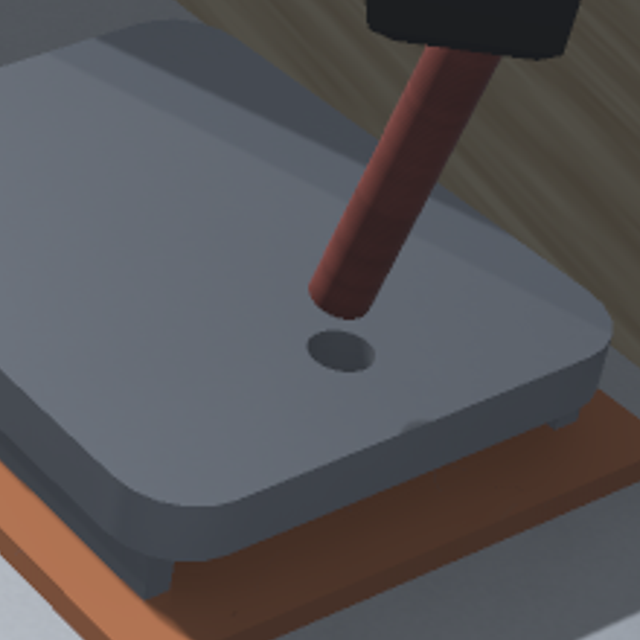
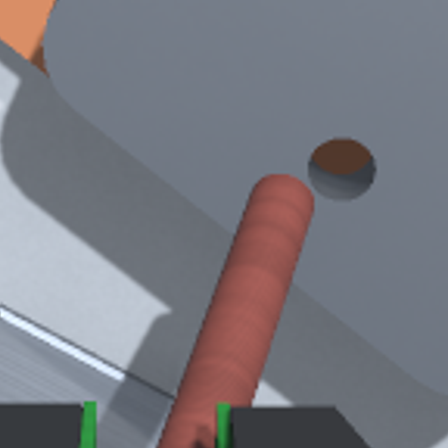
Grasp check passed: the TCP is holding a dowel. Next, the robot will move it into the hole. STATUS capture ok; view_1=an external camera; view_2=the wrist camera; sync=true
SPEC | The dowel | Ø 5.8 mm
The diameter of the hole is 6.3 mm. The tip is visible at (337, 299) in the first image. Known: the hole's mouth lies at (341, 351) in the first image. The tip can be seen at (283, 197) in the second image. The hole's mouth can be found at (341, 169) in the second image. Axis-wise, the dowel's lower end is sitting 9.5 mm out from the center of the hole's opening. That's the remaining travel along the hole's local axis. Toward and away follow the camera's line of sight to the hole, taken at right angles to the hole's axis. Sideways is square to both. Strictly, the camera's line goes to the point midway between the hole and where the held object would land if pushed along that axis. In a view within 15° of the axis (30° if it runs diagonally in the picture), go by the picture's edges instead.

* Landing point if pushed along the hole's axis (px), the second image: (286, 157)
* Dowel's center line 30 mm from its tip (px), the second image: (210, 410)

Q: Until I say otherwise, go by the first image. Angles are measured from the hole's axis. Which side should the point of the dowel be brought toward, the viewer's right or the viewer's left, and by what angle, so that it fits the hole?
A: The viewer's right, 10°

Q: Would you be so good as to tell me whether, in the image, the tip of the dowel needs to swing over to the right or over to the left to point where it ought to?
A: It needs to swing 10° over to the right.
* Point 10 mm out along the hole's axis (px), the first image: (358, 267)

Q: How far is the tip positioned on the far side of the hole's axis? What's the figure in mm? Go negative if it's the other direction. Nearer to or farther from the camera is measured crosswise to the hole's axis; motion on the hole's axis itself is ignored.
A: -5.1

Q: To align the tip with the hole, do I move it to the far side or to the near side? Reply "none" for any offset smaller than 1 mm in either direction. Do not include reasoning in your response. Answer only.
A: Far side

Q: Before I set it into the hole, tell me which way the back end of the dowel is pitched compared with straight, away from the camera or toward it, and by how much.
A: Toward the camera by 10°
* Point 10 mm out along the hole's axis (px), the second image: (341, 212)
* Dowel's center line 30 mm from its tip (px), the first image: (452, 74)
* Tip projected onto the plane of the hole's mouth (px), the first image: (320, 380)
